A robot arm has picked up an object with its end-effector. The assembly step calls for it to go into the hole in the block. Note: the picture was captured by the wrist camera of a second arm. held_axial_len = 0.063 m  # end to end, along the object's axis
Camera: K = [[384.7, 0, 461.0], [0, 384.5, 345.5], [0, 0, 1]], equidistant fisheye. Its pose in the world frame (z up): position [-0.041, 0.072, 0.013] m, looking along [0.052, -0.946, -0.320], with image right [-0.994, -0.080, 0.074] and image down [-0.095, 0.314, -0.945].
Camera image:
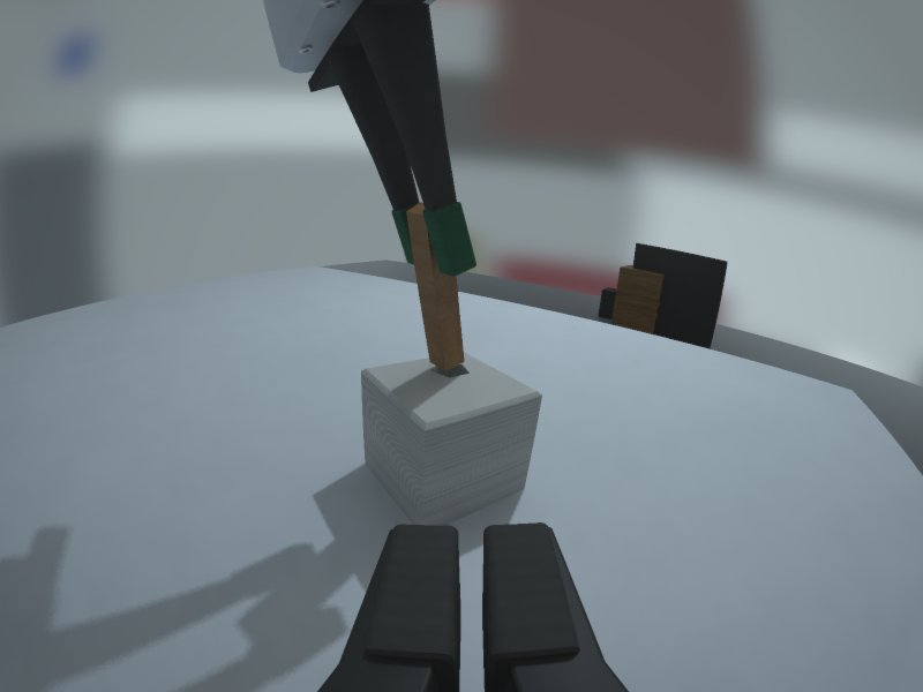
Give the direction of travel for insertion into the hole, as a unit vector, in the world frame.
[0.00, 0.00, -1.00]

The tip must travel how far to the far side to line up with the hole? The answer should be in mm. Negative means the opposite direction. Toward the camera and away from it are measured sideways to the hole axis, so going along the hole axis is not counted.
+0.5

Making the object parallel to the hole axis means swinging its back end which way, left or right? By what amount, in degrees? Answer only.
8.5 degrees right

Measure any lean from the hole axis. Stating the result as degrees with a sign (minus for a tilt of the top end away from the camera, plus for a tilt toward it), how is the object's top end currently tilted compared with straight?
+19.2°

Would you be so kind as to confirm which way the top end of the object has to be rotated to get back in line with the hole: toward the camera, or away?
Away
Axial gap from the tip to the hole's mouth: 5.0 mm
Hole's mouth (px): (450, 369)
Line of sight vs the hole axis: 67.7 degrees

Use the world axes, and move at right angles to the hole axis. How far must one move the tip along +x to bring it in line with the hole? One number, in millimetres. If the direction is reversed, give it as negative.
-1.3
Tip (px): (447, 358)
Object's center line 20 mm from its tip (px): (442, 318)
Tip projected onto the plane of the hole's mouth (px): (446, 369)

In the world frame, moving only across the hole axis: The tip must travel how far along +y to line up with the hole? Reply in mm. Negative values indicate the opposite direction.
-0.7

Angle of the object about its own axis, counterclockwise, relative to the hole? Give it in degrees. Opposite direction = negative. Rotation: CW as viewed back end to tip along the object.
-3.5
